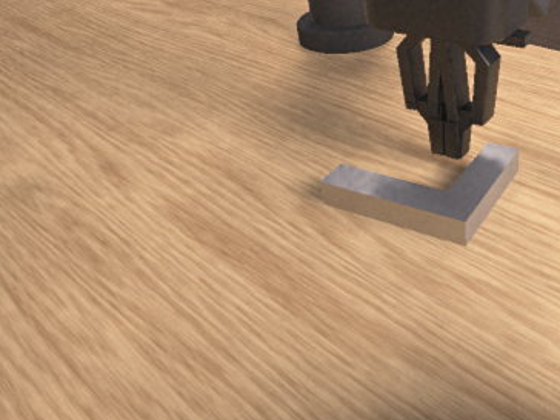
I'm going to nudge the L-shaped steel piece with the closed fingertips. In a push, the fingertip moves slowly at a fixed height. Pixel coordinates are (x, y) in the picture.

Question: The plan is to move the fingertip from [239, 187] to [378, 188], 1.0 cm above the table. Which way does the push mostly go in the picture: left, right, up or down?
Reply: right

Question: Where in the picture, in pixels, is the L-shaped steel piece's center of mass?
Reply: [433, 193]

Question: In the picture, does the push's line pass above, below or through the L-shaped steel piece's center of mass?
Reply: Through it

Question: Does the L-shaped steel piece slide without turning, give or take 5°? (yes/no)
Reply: yes
